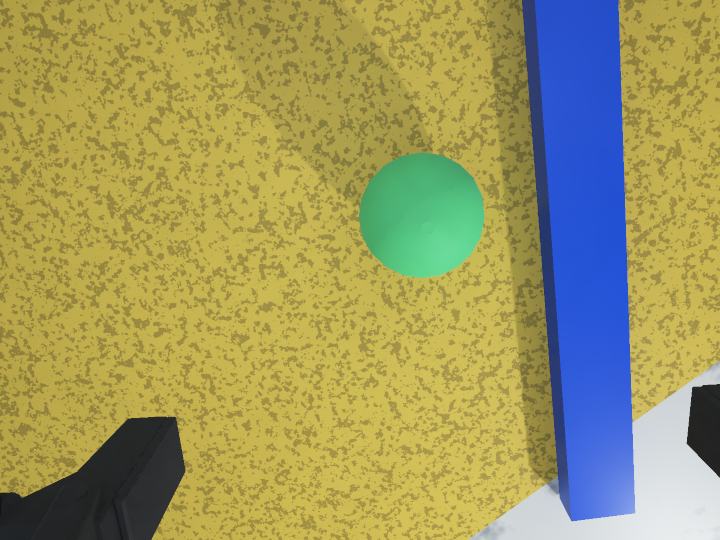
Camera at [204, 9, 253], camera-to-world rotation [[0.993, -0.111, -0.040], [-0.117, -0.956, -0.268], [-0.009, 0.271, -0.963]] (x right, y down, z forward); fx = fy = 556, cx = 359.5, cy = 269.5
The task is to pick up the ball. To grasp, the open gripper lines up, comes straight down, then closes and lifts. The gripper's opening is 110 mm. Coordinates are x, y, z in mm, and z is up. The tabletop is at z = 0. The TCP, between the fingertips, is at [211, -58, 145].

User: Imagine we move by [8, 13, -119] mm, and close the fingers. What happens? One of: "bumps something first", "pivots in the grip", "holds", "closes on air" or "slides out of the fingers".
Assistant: holds

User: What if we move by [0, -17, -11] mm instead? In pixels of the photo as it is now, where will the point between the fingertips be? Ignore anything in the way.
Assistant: [433, 464]

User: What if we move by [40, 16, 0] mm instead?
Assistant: [617, 344]
